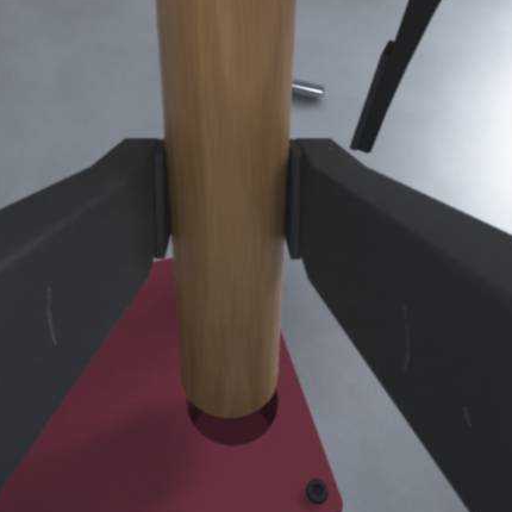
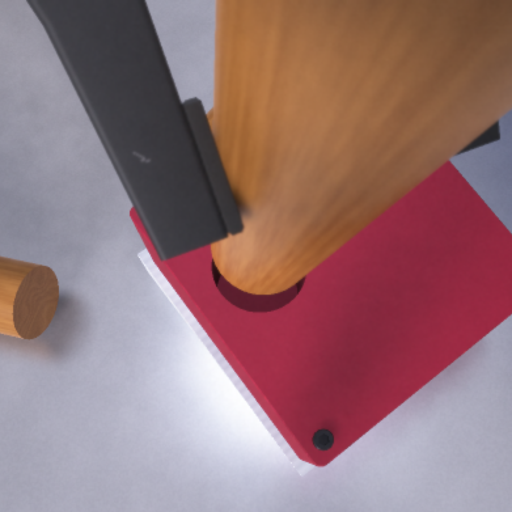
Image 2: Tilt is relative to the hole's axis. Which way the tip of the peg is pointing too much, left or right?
It points too much to the left.
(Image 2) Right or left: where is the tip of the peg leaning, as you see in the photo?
left
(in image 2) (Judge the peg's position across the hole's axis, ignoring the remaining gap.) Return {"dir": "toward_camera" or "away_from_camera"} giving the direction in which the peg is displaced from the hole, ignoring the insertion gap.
{"dir": "away_from_camera"}
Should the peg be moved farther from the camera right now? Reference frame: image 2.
No
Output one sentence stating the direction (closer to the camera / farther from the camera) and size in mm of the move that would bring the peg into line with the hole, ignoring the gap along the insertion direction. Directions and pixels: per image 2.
Move it 1.1 mm closer to the camera.
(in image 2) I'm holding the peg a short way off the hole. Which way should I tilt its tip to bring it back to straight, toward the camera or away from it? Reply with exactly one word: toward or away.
toward
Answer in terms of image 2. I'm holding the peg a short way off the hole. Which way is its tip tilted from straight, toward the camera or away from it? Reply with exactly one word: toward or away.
away
